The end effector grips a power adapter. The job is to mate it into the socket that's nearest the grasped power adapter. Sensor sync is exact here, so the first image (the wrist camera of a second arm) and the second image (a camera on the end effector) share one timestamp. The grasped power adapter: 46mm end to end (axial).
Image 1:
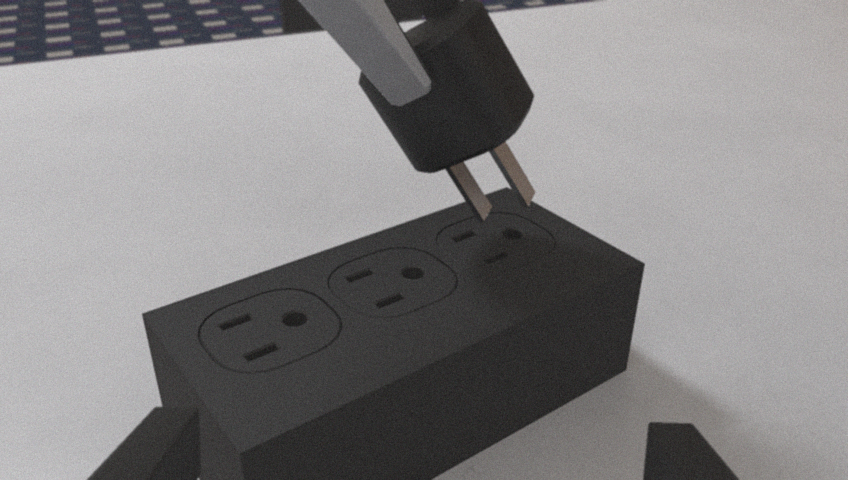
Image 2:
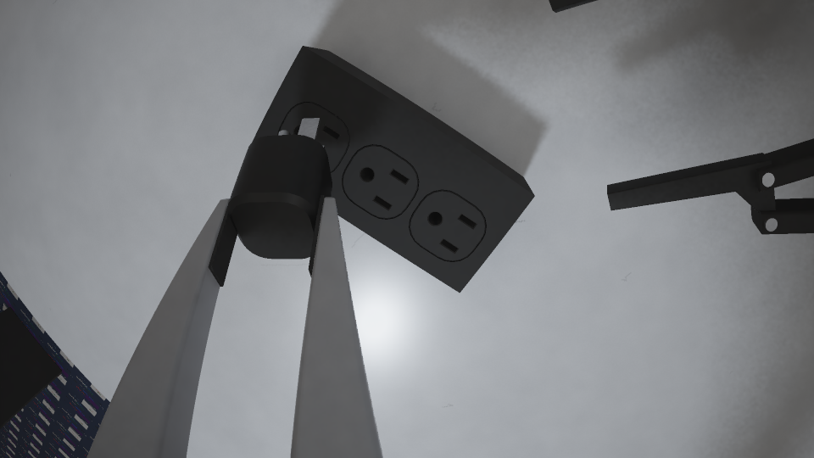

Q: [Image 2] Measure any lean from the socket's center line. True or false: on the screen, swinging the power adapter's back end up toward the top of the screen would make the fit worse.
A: False

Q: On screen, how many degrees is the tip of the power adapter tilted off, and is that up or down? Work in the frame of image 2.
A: 32.2°, up

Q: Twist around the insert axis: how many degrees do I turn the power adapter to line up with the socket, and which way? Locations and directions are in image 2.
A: 30.3°, clockwise

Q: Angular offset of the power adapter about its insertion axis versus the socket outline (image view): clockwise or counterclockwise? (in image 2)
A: counterclockwise

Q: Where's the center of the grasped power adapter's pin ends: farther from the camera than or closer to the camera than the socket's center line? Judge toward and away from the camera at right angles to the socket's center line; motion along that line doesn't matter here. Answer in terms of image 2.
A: Closer

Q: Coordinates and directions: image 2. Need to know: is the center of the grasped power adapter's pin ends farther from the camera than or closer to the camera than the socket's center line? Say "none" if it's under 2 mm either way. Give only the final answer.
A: none
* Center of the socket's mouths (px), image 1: (495, 240)
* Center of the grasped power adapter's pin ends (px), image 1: (513, 197)
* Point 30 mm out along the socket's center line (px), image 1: (502, 131)
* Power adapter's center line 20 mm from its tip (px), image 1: (472, 130)
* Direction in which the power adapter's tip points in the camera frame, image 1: [0.53, 0.77, 0.35]
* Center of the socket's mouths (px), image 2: (312, 139)
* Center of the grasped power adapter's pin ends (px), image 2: (300, 133)
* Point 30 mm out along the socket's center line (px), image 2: (282, 152)
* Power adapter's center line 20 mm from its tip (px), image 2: (290, 171)
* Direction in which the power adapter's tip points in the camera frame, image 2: [0.00, -0.78, 0.63]
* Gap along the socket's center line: 13 mm
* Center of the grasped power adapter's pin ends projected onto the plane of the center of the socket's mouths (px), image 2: (312, 129)
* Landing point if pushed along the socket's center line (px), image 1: (510, 243)

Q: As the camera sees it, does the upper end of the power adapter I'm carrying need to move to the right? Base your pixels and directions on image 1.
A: Yes
